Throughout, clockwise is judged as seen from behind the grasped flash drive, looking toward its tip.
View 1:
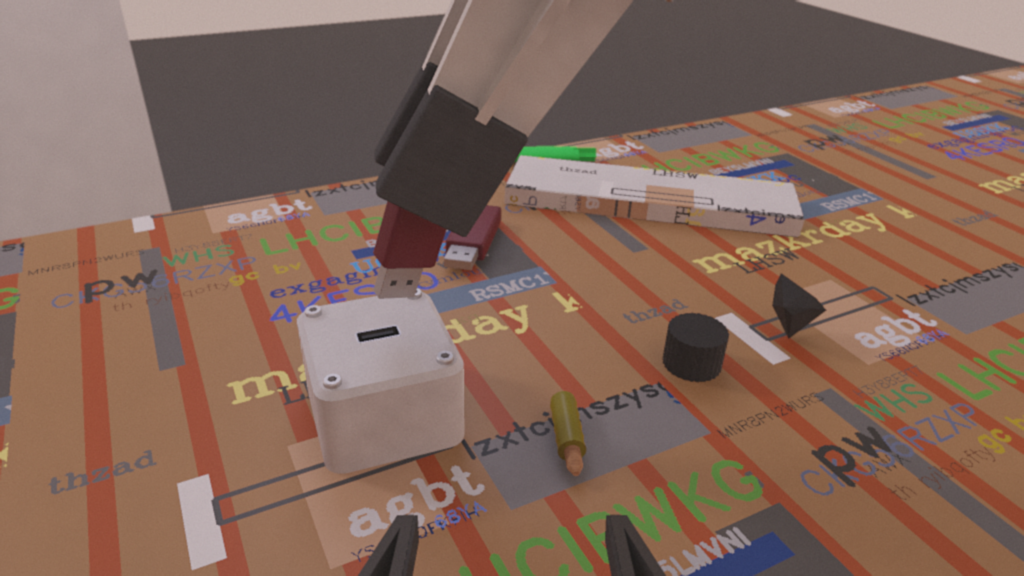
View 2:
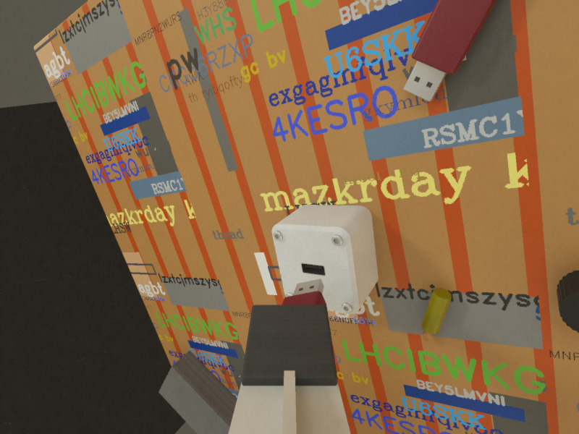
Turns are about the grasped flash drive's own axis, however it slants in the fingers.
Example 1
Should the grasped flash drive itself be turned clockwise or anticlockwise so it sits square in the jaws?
Clockwise
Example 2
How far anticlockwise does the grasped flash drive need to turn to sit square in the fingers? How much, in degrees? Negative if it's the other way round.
-23
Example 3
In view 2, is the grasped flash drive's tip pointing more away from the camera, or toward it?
Away
